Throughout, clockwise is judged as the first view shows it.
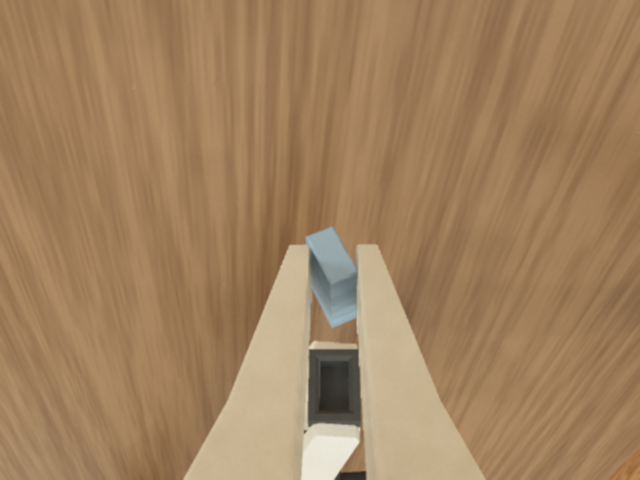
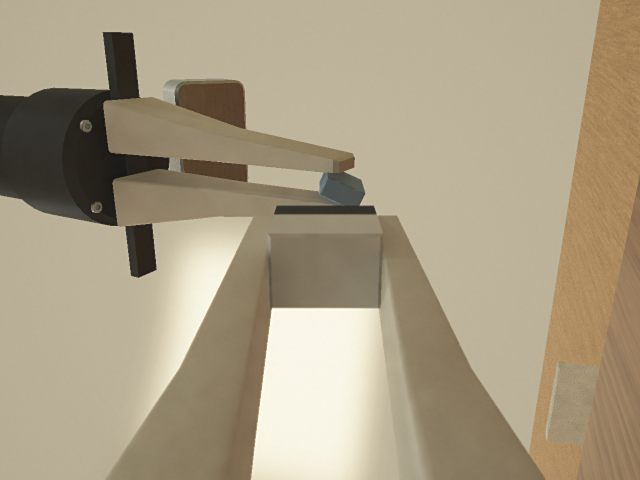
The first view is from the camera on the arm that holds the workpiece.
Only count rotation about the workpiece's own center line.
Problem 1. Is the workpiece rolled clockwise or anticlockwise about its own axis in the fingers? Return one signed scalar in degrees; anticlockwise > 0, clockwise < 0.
24.5

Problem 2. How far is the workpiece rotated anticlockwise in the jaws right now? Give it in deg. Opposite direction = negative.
24.5
